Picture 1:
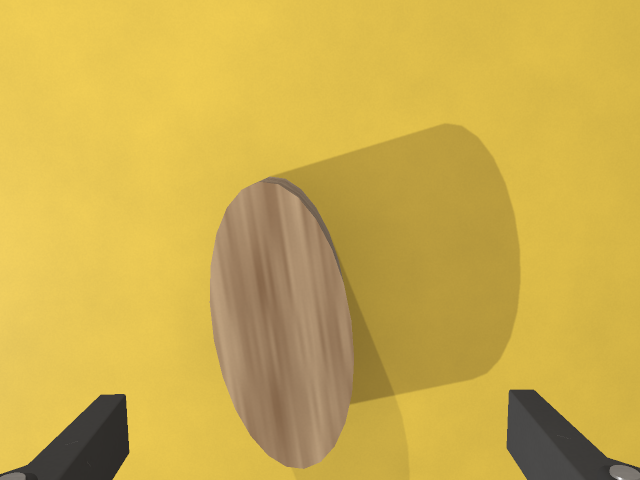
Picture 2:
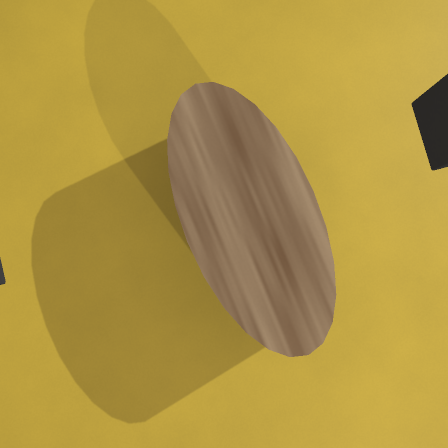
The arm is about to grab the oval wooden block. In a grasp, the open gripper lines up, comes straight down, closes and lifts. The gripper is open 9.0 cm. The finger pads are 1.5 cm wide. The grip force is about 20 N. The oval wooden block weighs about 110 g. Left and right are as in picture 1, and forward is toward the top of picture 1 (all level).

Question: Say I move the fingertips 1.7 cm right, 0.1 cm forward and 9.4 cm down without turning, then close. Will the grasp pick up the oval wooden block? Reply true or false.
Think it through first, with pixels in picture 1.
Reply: Open fingertips: (246, 311) and (473, 309)
Their height above the table: 1.6 cm
Way in: a finger hits the oval wooden block at (220, 354).
Answer: false

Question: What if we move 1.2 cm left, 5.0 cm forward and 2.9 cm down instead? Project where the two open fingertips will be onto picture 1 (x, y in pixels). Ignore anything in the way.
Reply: (108, 203) and (438, 200)
